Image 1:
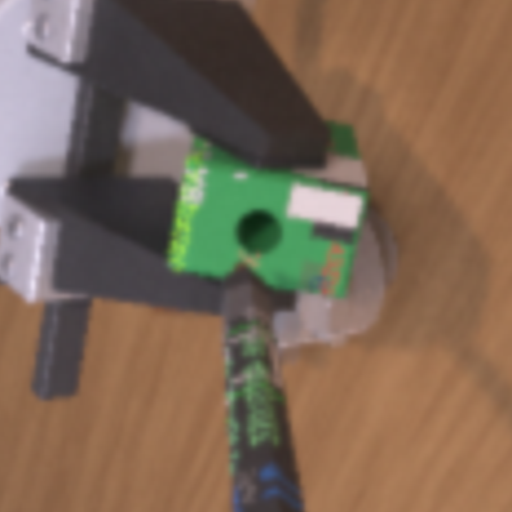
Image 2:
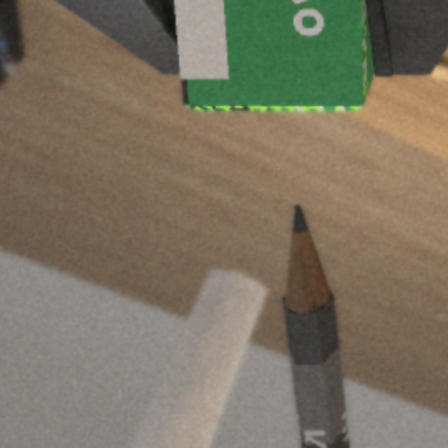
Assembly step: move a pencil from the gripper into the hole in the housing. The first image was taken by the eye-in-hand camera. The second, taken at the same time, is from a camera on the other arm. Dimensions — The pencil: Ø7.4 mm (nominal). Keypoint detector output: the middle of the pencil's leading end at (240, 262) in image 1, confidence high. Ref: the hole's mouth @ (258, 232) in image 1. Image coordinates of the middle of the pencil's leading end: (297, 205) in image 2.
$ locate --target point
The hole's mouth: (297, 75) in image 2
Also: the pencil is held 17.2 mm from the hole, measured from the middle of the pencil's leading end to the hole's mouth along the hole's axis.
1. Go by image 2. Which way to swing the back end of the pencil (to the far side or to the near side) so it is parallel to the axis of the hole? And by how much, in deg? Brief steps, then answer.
Leading end at (297, 205)
30 mm back along its center line: (318, 390)
If it were straight, that would be at (306, 398)
The difference has a component of 5.7 px to the far side
At about 5.4 px/mm, that's 5.7 / 5.4 = 1.1 mm
Its back end leans asin(1.1 / 30) = 2° that way, so its leading end points to the near side
=> 2° to the near side

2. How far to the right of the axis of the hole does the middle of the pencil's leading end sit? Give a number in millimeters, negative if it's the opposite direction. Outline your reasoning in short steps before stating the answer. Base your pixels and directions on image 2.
Leading end at (297, 205), hole at (297, 75)
Gap along the axis ≈ 17.2 mm
Pushed straight in, it lands at (291, 81)
Its miss has a component of 6.2 px left
Scale that way ≈ 7.81 px/mm
Offset = 6.2 / 7.81 = 0.8 mm
=> -0.8

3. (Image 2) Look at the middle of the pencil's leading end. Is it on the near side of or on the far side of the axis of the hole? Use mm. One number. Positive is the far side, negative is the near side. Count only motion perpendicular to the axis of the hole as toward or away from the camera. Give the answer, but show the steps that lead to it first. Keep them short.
Image 2: leading end at (297, 205), hole at (297, 75)
Image 1: leading end at (240, 262), hole at (258, 232)
Let g be the gap along the axis, d the offset away from image 2's camera, and s the offset to the right in image 2
s ≈ -0.8 mm
In image 2 it looks 17.2 mm out along the axis: 0.96 g - 0.29 d = 17.2
In image 1 it looks -2.7 mm across the axis (right is positive): 0.93 d + 0.37 s = -2.7
Solving: g = 17.1 mm, d = -2.6 mm
=> -2.6

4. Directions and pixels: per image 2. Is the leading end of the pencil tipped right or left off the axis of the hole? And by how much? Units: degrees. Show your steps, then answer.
Leading end at (297, 205)
30 mm back along its center line: (318, 390)
If it were straight, that would be at (306, 398)
The difference has a component of 12.7 px right
At about 7.14 px/mm, that's 12.7 / 7.14 = 1.8 mm
Its back end leans asin(1.8 / 30) = 3° that way, so its leading end points left
=> 3° left
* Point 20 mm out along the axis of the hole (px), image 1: (257, 270)
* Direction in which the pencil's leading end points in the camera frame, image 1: [-0.14, -0.27, 0.95]
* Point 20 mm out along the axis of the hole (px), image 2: (304, 213)
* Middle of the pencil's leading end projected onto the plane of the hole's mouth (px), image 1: (243, 230)

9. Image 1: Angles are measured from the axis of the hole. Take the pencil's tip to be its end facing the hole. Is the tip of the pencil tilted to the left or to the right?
The tip is tilted to the left.

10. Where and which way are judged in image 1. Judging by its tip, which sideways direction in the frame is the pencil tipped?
Left

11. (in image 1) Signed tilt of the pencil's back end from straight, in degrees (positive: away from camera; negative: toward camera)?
-2°
